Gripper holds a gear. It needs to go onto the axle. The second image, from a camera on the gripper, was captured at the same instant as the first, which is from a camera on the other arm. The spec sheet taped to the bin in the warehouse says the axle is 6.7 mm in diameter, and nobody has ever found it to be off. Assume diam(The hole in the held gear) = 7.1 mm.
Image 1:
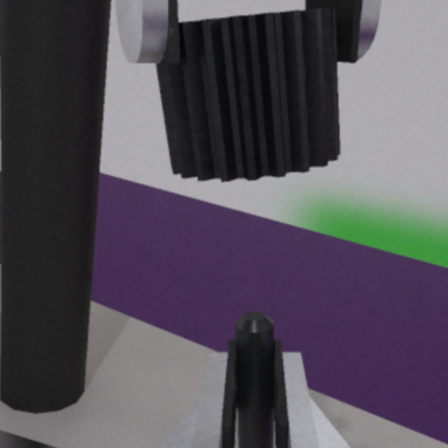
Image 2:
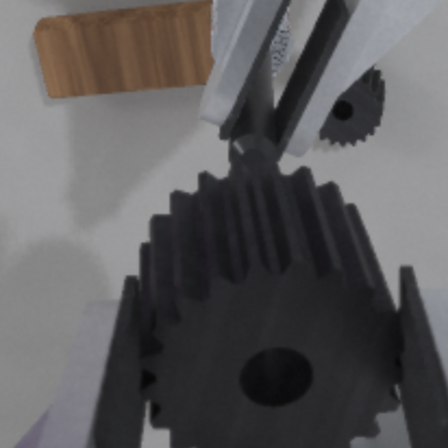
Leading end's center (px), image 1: (255, 160)
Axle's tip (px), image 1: (254, 316)
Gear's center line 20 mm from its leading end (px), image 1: (242, 20)
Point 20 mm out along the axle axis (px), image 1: (253, 203)
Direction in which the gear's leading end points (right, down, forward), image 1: [0.09, 0.92, 0.37]
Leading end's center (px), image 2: (255, 262)
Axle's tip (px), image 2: (252, 161)
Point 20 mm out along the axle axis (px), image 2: (253, 238)
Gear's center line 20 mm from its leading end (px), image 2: (276, 375)
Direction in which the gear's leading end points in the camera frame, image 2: [-0.11, -0.46, 0.88]
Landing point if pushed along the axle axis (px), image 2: (253, 152)
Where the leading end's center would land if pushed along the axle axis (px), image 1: (257, 319)

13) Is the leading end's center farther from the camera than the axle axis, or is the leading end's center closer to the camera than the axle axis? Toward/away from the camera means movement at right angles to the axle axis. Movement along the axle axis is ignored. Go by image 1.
Closer

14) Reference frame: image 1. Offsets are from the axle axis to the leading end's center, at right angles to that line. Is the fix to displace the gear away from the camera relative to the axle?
Yes

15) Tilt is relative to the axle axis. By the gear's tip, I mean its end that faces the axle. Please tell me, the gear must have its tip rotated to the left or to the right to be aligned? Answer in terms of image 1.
To the left.

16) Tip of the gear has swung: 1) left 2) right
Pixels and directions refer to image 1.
2

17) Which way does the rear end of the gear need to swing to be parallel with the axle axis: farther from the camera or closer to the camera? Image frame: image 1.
Farther

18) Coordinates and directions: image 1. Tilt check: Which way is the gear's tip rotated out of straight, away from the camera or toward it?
The tip is rotated 2° away from the camera.
